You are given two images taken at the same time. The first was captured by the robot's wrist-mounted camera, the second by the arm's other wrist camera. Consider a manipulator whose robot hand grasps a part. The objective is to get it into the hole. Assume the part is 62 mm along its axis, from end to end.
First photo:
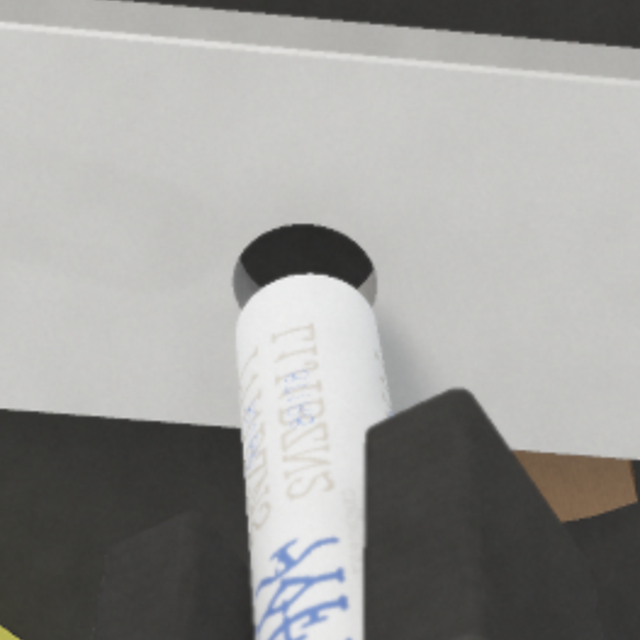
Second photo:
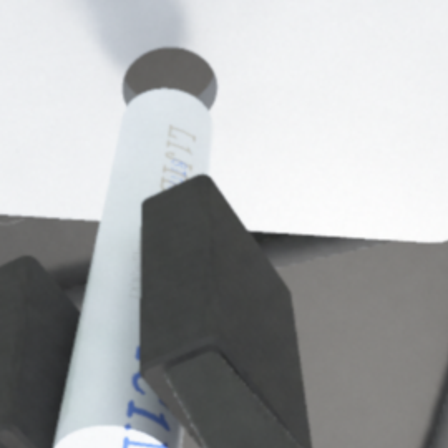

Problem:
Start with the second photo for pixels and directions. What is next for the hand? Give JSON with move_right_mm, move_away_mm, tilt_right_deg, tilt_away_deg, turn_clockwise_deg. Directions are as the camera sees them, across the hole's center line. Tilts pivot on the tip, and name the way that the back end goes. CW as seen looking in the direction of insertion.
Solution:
{"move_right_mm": 0.6, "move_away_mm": -0.8, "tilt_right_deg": 7, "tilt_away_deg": -2, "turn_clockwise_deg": 0}
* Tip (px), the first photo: (306, 334)
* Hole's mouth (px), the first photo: (305, 284)
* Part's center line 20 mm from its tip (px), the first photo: (321, 459)
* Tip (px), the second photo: (167, 127)
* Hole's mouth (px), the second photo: (169, 89)
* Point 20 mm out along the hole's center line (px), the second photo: (173, 163)
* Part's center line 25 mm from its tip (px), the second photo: (150, 239)
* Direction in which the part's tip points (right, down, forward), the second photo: [0.09, -0.59, 0.80]
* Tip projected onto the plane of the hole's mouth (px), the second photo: (166, 93)
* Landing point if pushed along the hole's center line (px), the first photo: (310, 278)
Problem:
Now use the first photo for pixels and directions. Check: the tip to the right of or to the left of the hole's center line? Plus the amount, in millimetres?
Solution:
0.5 mm right
